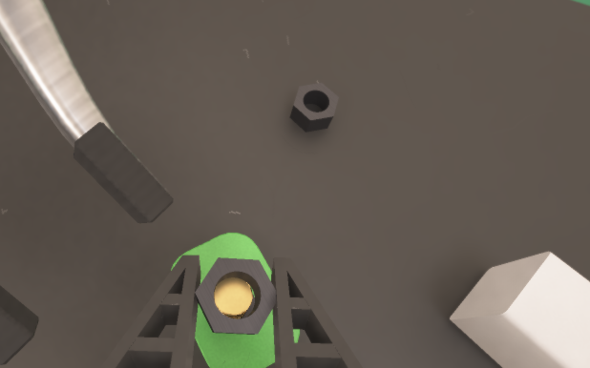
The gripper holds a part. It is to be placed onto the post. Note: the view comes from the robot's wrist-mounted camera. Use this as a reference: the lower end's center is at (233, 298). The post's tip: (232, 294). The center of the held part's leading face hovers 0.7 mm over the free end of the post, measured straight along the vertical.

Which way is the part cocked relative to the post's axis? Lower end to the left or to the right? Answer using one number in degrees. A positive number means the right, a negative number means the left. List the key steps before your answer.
Lower end at (233, 298)
10 mm back along its center line: (238, 293)
If it were straight, that would be at (235, 293)
The difference has a component of 3.1 px to the right
At about 4.68 px/mm, that's 3.1 / 4.68 = 0.7 mm
Its rear end leans asin(0.7 / 10) = 4° that way, so its lower end points to the left
Answer: -4
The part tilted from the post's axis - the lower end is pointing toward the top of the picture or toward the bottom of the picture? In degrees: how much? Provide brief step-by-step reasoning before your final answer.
Lower end at (233, 298)
10 mm back along its center line: (238, 293)
If it were straight, that would be at (235, 293)
The difference has a component of 0.5 px toward the bottom of the picture
At about 4.72 px/mm, that's 0.5 / 4.72 = 0.1 mm
Its rear end leans asin(0.1 / 10) = 1° that way, so its lower end points toward the top of the picture
Answer: 1° up
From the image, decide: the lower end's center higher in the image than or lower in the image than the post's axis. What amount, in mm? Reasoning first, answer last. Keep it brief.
Lower end at (233, 298), post at (232, 294)
Gap along the axis ≈ 0.7 mm
Pushed straight on, it lands at (233, 299)
Its miss has a component of 4.5 px toward the bottom of the picture
Scale that way ≈ 4.17 px/mm
Offset = 4.5 / 4.17 = 1.1 mm
Answer: 1.1 mm lower
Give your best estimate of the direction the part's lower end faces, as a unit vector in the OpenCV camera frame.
[-0.08, 0.30, 0.95]
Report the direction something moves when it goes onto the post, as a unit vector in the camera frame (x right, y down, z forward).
[-0.02, 0.31, 0.95]
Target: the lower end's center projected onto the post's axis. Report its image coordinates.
(233, 294)
